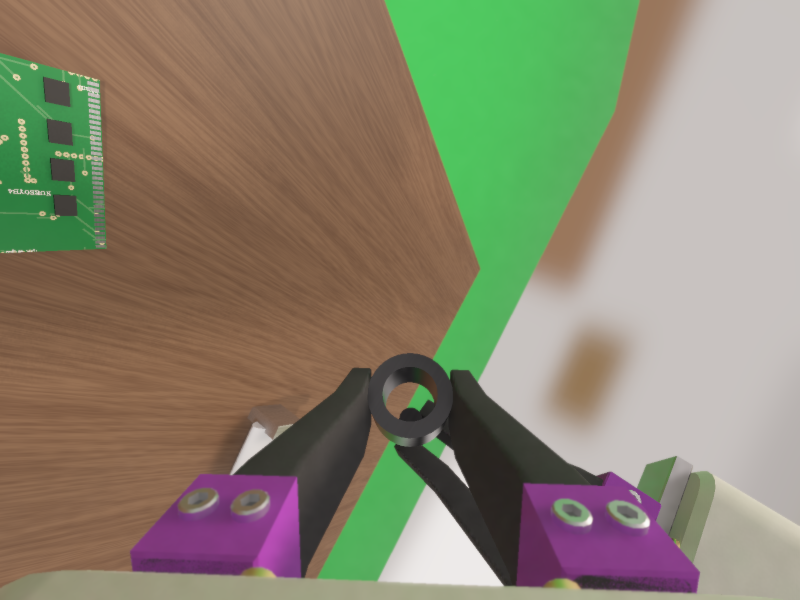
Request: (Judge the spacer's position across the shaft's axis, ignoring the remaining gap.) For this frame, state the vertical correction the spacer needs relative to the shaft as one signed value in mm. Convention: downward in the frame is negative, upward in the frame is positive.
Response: -3 mm
